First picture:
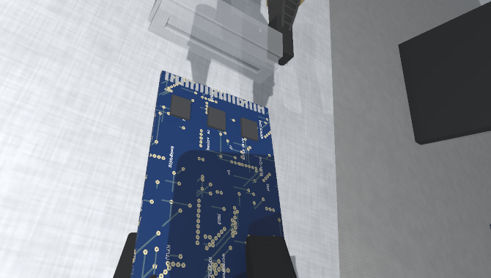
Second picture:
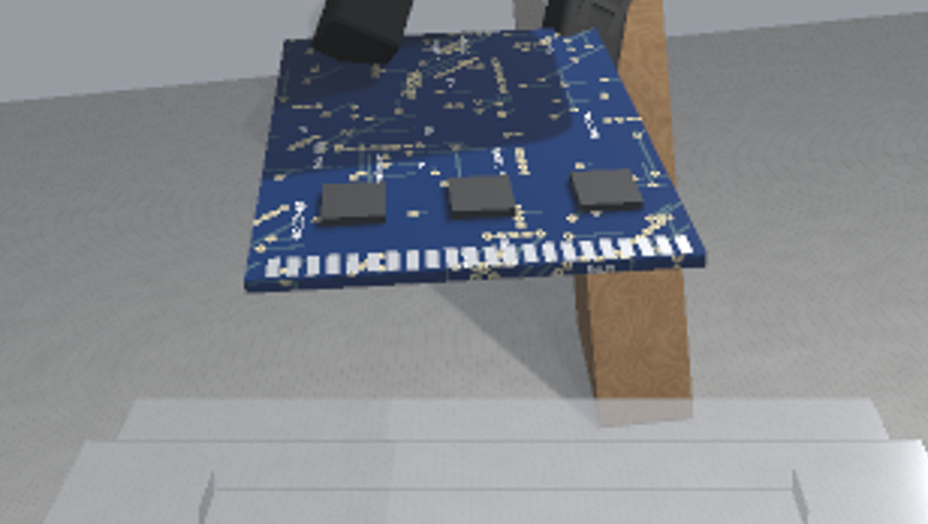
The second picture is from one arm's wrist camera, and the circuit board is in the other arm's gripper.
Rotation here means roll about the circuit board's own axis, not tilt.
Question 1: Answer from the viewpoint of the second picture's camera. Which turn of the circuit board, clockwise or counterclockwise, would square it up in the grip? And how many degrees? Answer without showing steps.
Clockwise, 28 degrees
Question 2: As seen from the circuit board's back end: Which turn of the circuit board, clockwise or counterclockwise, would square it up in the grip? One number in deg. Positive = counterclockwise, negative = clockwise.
28
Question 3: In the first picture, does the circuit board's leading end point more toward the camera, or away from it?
Away
